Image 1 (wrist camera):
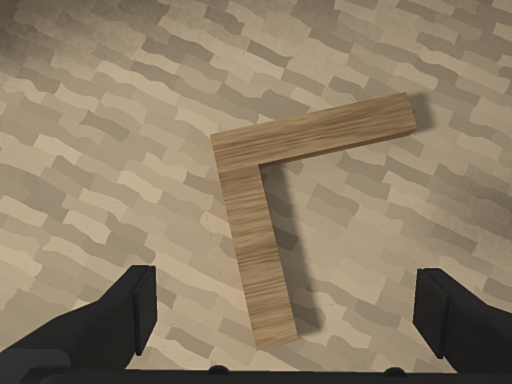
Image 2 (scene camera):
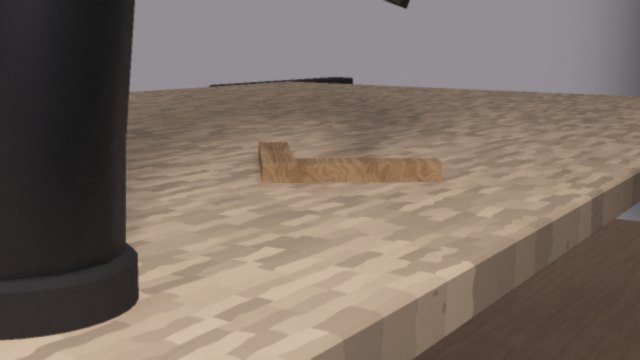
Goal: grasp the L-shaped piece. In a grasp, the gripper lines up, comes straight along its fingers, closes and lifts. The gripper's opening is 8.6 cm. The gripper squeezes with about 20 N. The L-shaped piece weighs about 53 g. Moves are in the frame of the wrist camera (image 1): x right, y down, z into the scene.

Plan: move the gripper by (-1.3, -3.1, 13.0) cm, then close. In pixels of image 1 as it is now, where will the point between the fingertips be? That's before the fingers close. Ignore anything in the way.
(251, 197)

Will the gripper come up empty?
No.

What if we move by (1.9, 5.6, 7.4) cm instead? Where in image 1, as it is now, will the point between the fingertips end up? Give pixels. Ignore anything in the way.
(314, 370)
